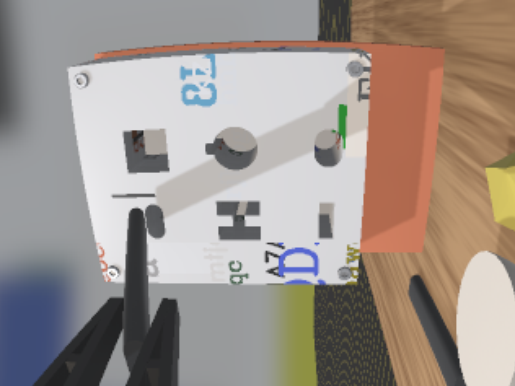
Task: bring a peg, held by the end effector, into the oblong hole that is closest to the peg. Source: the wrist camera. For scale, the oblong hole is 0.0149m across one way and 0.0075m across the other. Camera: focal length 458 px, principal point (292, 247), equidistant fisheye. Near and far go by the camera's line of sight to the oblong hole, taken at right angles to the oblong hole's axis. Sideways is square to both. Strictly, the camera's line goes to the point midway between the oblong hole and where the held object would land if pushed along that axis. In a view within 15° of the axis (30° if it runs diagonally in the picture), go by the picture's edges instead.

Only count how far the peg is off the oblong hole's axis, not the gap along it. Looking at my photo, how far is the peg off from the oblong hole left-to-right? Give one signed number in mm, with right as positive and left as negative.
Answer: -5.2 mm

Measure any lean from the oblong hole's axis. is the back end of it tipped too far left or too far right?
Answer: right
